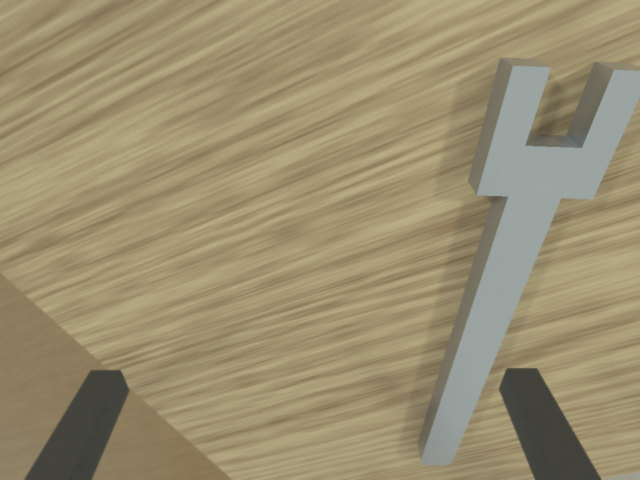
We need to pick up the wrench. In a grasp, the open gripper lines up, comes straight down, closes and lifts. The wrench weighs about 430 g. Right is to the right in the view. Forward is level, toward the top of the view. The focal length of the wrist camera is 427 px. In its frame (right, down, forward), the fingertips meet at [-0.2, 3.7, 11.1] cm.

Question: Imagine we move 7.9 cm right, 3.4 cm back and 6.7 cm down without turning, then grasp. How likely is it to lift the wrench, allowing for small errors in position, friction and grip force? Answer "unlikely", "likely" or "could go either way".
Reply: likely

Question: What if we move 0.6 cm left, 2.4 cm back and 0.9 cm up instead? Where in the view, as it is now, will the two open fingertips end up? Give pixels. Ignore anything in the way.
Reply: [112, 464] and [469, 463]

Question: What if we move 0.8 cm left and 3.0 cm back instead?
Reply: [124, 444] and [449, 443]
